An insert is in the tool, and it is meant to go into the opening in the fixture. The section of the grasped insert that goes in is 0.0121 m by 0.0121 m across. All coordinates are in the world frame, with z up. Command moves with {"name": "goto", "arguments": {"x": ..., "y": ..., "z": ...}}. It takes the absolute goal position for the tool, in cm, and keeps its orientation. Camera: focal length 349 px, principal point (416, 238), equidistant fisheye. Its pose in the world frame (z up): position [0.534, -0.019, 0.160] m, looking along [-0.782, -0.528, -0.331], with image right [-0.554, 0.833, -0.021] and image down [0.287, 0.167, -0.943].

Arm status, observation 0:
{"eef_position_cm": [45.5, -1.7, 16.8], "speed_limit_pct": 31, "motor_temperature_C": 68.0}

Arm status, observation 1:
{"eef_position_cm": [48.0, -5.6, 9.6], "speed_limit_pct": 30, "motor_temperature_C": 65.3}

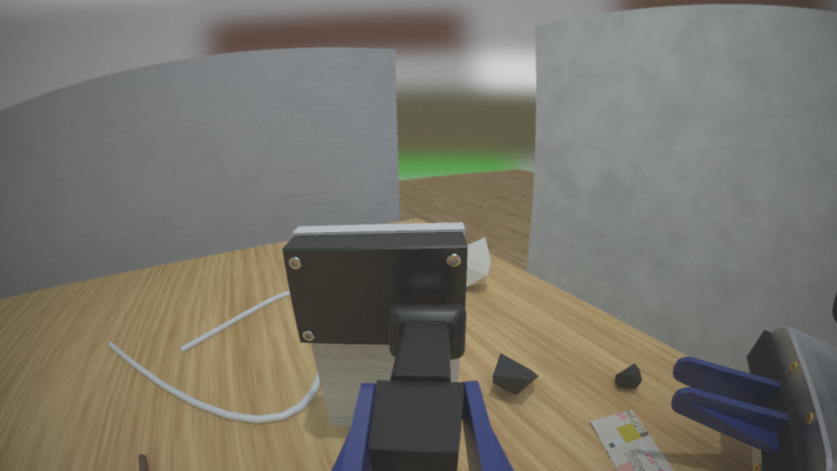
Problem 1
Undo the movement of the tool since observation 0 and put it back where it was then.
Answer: {"name": "goto", "arguments": {"x": 45.5, "y": -1.7, "z": 16.8}}
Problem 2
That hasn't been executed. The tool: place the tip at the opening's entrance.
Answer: {"name": "goto", "arguments": {"x": 47.3, "y": -6.1, "z": 9.4}}
